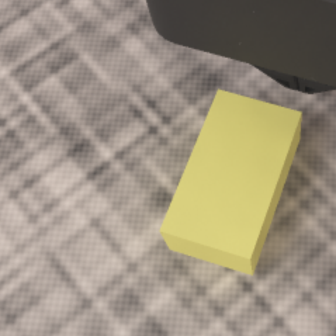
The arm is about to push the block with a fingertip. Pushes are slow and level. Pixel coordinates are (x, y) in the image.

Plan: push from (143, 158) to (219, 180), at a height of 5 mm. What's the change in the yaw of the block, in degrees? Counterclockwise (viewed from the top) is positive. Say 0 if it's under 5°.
0
